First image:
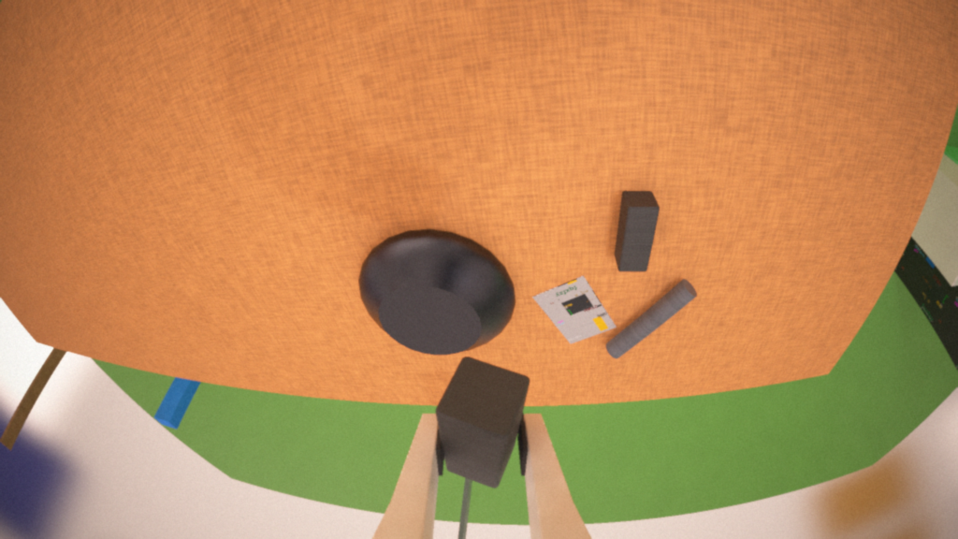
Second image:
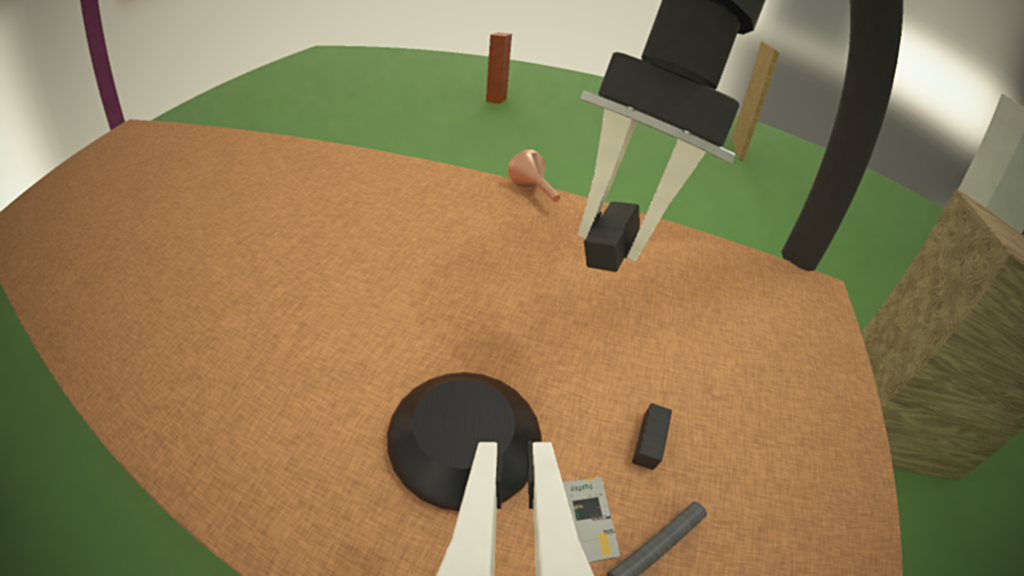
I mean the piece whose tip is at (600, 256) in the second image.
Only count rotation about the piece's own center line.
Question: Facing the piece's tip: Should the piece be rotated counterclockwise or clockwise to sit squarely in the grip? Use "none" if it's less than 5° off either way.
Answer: Clockwise
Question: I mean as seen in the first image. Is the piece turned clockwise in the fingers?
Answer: Yes
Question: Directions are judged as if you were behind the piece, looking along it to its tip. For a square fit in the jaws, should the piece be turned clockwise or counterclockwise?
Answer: Counterclockwise
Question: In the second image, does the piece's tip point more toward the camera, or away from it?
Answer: Toward
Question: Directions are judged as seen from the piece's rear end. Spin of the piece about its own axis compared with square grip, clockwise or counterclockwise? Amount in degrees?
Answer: 21.6° clockwise
